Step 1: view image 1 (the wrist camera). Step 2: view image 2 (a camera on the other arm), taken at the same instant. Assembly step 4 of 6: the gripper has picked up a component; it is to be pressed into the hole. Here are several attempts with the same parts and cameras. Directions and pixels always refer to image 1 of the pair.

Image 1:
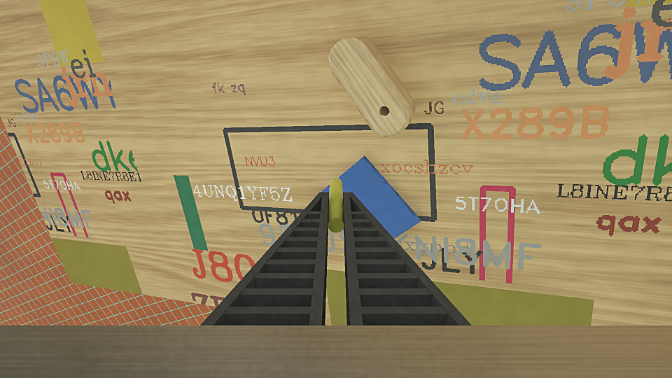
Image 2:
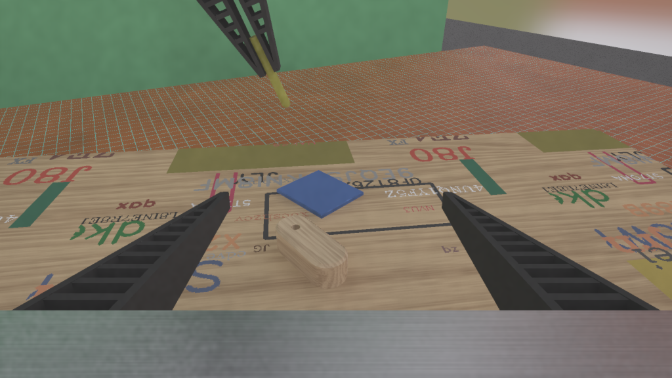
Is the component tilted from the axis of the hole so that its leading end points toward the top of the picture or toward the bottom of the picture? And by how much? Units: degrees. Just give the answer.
5 degrees down
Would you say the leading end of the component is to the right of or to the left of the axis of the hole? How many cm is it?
0.16 cm right
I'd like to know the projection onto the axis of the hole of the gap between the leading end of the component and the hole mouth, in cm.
6.76

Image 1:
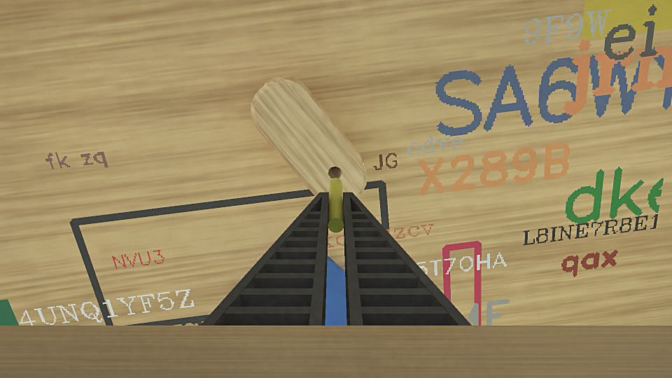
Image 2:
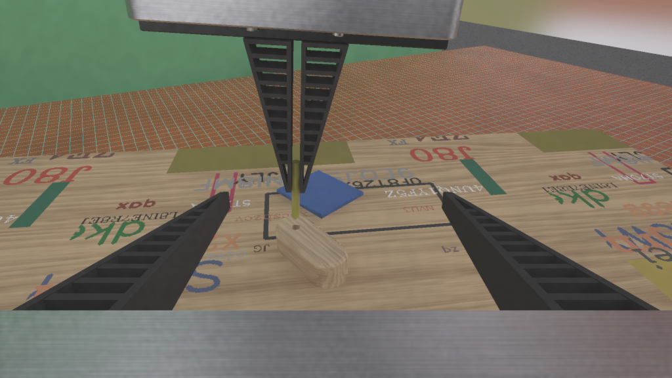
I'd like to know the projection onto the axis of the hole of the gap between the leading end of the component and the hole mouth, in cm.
0.47
